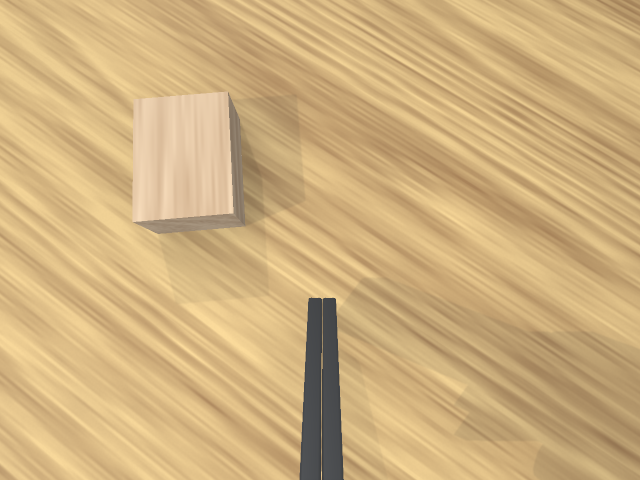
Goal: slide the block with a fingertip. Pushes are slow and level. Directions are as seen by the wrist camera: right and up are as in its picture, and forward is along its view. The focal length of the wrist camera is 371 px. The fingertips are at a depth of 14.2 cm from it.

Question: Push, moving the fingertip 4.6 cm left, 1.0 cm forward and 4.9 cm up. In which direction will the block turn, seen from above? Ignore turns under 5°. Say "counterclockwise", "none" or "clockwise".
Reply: none

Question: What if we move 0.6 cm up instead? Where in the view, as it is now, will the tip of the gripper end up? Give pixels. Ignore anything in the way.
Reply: (322, 299)

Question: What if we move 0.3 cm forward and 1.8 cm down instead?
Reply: (322, 357)
